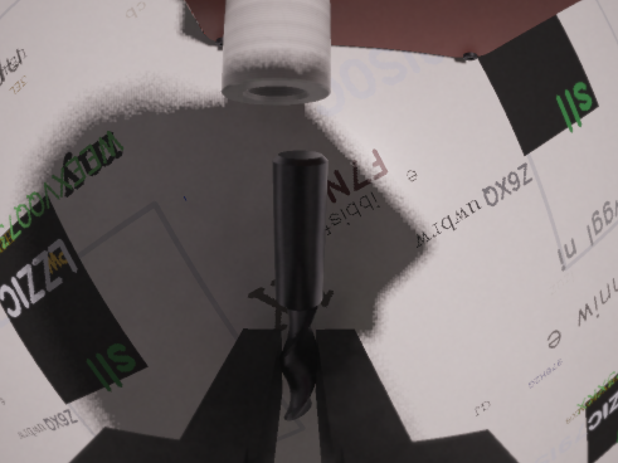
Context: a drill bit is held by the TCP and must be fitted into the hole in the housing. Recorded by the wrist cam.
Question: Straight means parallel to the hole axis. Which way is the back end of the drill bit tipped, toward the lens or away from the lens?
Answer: Away from the lens

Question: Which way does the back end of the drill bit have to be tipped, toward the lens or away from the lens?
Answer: Toward the lens

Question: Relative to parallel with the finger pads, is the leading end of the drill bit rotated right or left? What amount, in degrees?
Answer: Right, 1°

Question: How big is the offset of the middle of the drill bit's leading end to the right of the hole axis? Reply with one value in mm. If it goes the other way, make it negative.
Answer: 5.5

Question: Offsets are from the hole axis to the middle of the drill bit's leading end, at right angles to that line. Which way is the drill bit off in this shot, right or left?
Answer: It's off to the right.
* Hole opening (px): [276, 94]
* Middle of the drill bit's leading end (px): [300, 154]
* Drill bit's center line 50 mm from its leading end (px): [298, 332]
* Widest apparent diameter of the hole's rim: 57 px
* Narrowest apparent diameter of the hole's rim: 13 px
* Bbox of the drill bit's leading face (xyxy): [278, 150, 322, 159]
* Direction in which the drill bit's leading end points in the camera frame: [0.01, -0.92, -0.39]
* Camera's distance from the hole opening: 8.3 cm
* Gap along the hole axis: 13.9 mm
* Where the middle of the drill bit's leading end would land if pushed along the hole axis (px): [300, 94]
